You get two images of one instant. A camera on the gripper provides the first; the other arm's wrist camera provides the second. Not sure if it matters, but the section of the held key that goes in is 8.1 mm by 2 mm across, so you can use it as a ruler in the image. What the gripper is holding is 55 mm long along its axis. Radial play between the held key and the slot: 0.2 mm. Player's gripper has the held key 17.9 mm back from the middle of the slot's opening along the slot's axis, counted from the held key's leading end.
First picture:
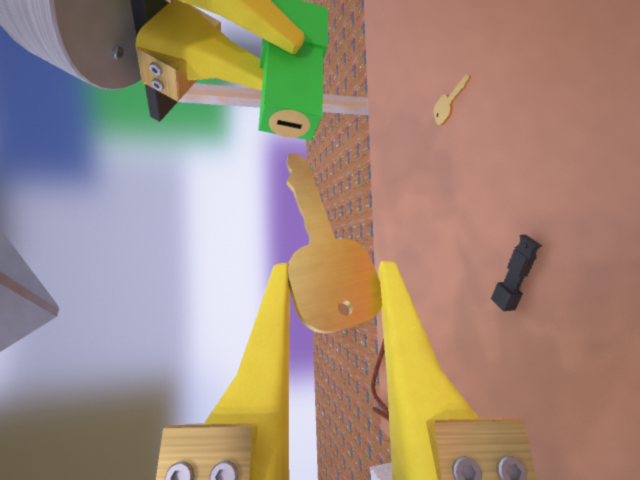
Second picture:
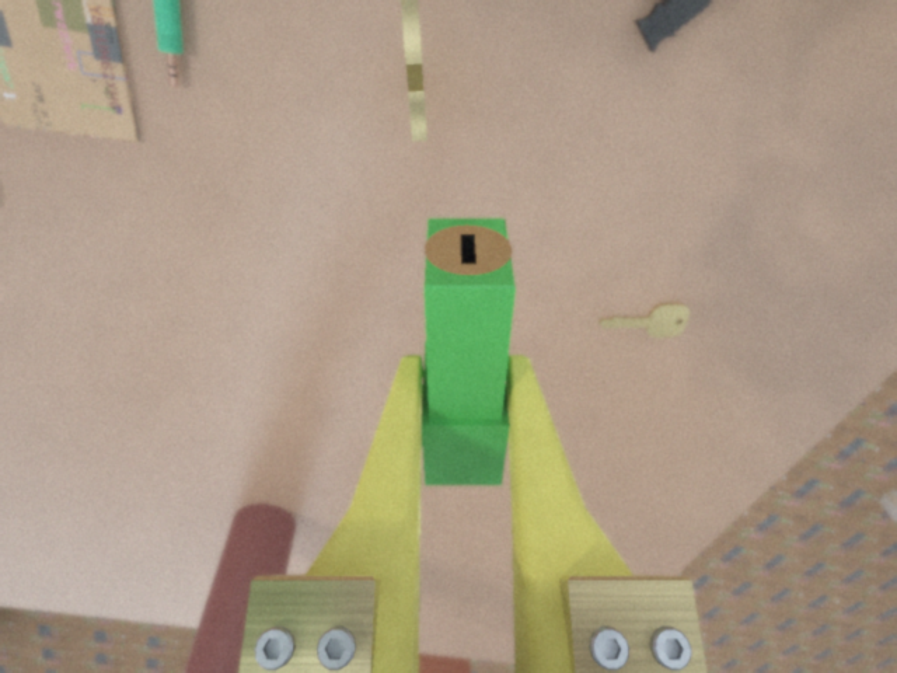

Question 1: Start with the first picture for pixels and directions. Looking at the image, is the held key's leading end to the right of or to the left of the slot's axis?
Right

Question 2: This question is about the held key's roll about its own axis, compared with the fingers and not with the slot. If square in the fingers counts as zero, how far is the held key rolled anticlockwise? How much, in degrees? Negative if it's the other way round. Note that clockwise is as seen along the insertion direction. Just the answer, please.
-13.8

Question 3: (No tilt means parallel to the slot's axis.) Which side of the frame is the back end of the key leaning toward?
Right

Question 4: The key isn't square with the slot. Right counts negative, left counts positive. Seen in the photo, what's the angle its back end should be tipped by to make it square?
18.1°

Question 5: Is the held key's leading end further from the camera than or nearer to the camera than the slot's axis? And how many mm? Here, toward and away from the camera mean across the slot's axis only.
Nearer, 7 mm

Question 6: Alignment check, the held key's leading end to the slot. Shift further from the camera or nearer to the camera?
Further

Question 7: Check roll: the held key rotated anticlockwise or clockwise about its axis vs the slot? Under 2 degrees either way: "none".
Anticlockwise

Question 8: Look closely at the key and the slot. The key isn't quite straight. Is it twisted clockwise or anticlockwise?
anticlockwise
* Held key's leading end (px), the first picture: [291, 155]
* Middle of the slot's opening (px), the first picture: [289, 124]
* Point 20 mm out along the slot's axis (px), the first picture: [287, 173]
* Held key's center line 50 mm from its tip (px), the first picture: [344, 310]
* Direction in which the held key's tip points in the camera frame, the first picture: [-0.30, -0.89, 0.35]
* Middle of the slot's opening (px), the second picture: [468, 248]
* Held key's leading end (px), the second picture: [419, 140]
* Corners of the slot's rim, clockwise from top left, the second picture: [460, 234], [474, 234], [476, 264], [460, 264]
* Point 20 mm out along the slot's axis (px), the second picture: [472, 124]
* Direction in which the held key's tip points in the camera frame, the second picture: [0.06, 0.90, 0.43]
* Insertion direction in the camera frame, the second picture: [0.00, 0.73, 0.69]
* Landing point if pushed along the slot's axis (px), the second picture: [423, 249]
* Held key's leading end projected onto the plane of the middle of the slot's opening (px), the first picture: [293, 110]
